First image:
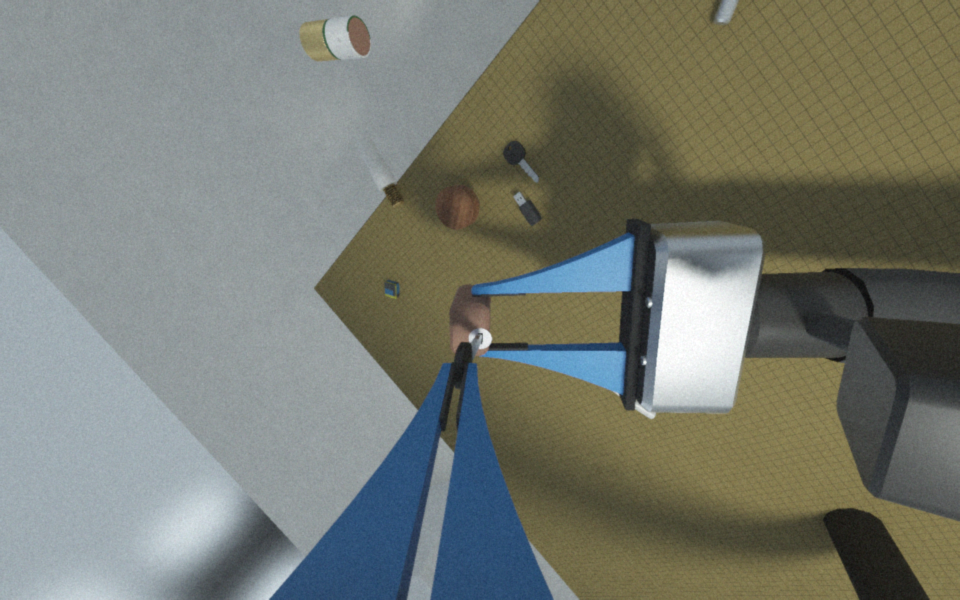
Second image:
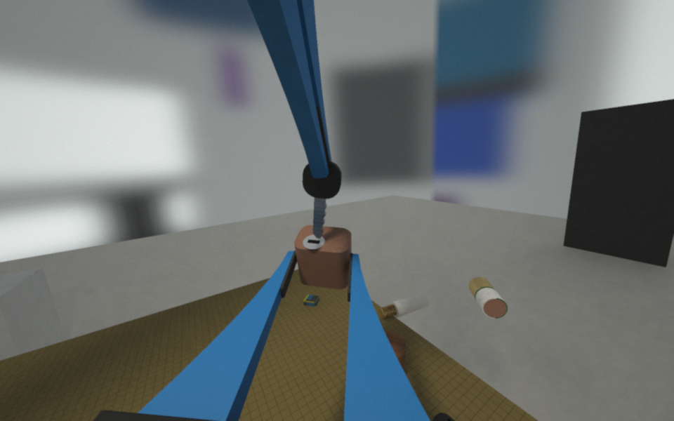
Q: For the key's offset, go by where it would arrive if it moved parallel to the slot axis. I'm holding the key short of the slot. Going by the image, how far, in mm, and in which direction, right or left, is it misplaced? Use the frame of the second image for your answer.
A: 3 mm, right
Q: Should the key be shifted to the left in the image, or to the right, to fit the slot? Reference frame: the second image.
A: It should be shifted to the left.
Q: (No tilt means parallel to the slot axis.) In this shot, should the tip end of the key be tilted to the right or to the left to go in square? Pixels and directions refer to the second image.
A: It should be tilted to the right.
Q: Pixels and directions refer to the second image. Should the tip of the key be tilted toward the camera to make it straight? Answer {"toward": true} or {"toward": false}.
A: {"toward": false}
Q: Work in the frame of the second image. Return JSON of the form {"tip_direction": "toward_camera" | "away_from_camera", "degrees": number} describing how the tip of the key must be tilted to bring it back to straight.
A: {"tip_direction": "away_from_camera", "degrees": 6.8}
